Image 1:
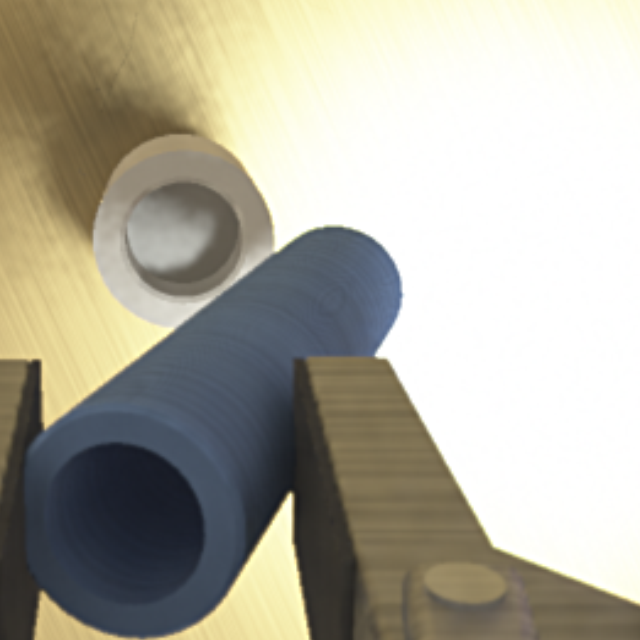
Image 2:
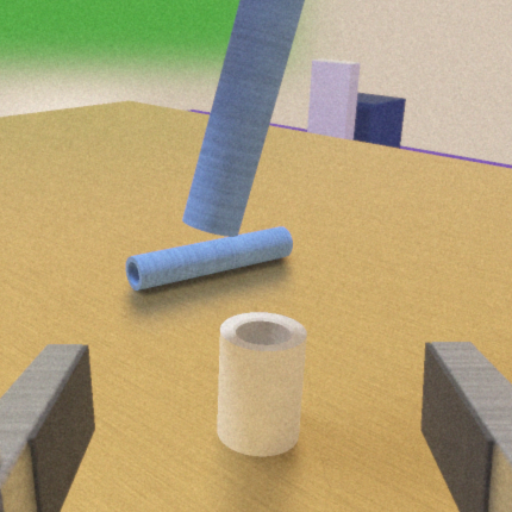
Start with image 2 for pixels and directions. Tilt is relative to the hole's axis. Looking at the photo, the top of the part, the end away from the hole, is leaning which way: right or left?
right
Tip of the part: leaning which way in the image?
Left
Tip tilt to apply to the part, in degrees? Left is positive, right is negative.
-13°
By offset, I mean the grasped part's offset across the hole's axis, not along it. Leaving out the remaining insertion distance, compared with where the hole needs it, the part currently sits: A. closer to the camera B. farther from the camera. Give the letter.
A
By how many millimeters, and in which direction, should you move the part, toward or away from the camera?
7.0 mm away from the camera
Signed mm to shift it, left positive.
-18.4 mm
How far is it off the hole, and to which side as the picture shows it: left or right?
18.4 mm to the left
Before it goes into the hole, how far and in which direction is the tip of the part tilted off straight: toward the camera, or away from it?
7° toward the camera
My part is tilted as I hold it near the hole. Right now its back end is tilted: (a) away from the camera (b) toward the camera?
a
